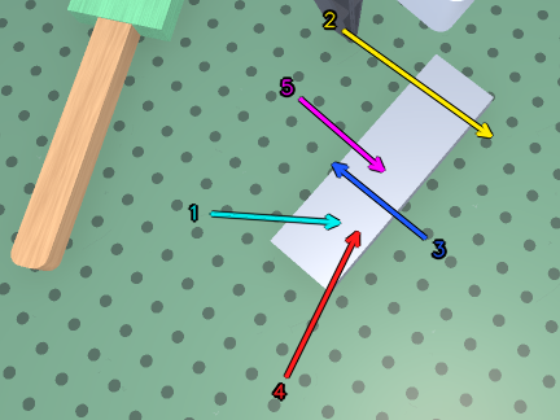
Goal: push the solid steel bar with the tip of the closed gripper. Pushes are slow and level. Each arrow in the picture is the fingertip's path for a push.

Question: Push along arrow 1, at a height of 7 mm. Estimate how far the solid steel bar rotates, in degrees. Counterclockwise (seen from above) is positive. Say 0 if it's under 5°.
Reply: 19
